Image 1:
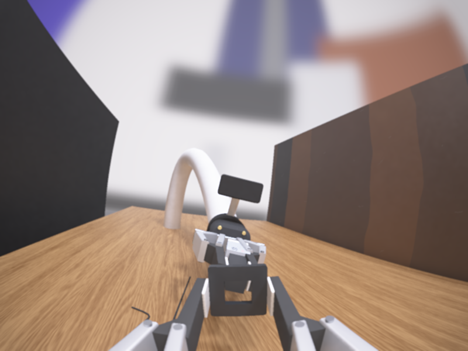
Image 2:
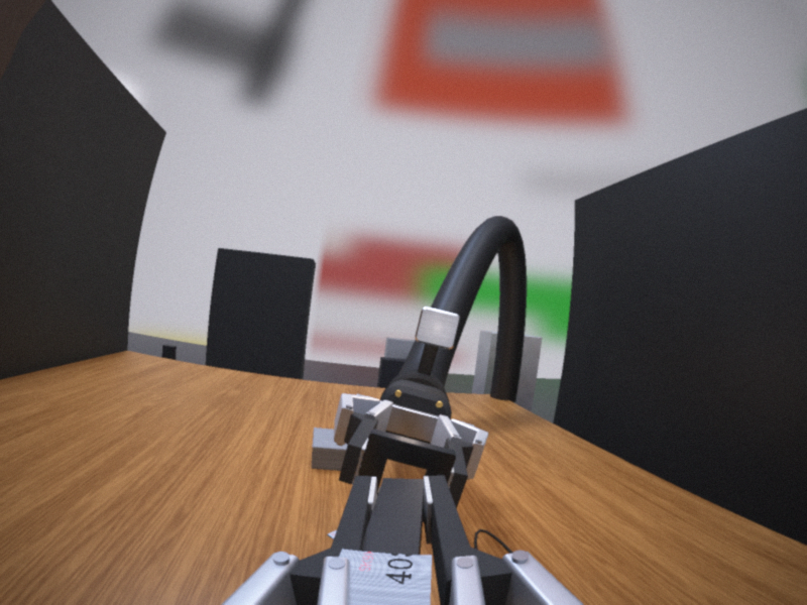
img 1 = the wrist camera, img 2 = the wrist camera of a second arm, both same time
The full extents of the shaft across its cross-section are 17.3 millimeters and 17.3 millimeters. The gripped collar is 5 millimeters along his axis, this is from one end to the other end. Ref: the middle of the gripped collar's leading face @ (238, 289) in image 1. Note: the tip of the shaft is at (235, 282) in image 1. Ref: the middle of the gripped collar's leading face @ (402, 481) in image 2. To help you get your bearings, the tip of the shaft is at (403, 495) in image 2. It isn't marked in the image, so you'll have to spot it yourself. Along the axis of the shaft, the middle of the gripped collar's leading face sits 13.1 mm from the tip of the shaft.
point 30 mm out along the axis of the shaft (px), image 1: (235, 299)
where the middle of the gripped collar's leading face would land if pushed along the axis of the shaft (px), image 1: (237, 283)
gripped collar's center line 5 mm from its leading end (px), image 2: (402, 476)
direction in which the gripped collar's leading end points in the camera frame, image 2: [-0.09, -0.01, -1.00]
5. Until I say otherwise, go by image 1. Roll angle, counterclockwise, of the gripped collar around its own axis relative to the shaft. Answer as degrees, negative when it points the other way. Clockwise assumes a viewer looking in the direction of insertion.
15.0
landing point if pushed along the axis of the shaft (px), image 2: (399, 495)
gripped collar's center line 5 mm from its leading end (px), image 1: (238, 292)
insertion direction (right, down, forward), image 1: [0.01, 0.12, 0.99]
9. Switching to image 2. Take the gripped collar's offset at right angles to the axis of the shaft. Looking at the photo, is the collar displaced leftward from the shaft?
Yes
